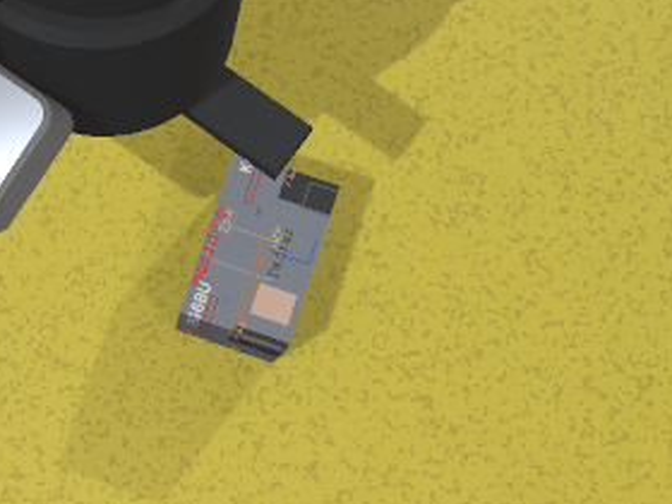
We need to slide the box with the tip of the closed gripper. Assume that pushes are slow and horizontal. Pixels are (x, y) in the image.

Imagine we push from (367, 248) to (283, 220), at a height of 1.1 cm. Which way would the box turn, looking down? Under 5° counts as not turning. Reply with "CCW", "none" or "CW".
CCW
